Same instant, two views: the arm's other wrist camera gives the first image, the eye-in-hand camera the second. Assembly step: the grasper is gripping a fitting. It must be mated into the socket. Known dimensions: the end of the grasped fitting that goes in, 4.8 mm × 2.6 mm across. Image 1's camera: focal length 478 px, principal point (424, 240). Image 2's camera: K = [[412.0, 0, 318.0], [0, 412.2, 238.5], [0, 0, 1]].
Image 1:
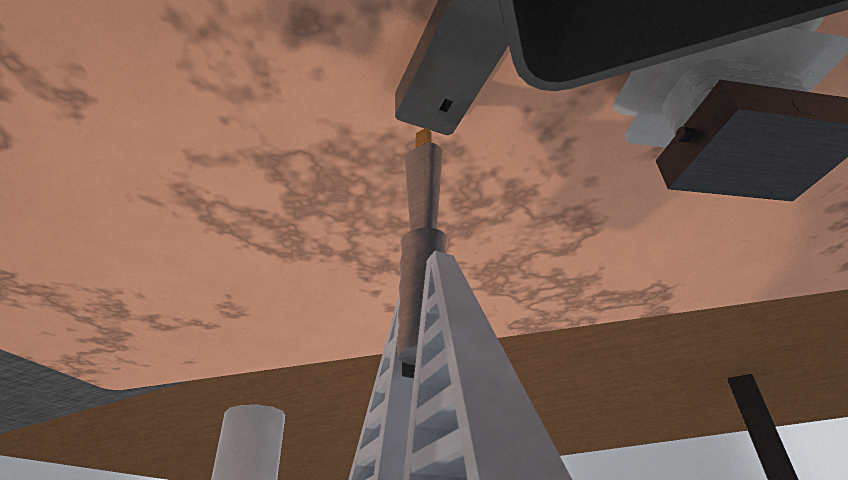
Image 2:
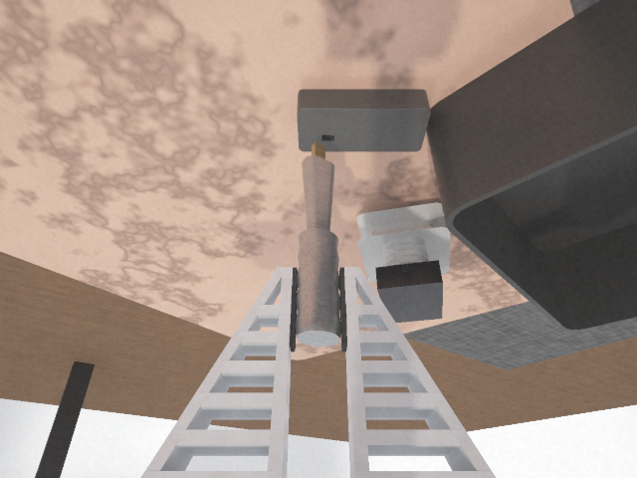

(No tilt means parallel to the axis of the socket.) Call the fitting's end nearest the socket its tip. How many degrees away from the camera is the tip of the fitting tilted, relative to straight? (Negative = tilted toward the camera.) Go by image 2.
2°
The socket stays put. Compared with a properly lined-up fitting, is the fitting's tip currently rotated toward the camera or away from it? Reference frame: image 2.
The tip is rotated 2° away from the camera.
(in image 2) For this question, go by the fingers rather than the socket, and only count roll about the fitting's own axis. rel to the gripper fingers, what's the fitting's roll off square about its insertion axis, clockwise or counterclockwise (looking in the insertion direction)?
clockwise
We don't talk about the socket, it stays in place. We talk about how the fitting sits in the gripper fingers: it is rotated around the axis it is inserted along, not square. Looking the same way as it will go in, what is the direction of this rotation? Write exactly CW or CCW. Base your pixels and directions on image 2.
CW
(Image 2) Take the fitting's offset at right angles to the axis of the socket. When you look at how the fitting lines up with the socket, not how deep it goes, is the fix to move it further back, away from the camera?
Yes
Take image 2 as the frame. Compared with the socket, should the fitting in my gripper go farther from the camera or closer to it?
It should go farther from the camera.
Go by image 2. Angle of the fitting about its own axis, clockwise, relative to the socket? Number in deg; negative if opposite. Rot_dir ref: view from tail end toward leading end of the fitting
31
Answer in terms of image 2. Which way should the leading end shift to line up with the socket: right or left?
right
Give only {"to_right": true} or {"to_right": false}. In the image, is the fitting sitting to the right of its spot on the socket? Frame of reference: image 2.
{"to_right": false}
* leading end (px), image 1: (423, 132)
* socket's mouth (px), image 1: (445, 105)
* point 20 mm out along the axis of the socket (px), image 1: (449, 144)
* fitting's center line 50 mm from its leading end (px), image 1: (423, 250)
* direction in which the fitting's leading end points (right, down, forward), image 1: [0.00, -0.81, 0.59]
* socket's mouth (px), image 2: (328, 138)
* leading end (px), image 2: (318, 146)
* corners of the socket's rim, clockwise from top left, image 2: (321, 135), (334, 135), (334, 140), (321, 140)
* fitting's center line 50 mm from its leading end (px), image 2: (318, 248)
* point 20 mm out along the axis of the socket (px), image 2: (328, 172)
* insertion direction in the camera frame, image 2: [0.00, -0.83, 0.56]
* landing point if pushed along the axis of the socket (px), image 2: (318, 124)
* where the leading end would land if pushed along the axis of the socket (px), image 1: (422, 108)
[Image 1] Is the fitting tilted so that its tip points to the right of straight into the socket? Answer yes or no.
yes
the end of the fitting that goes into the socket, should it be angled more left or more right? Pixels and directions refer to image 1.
left
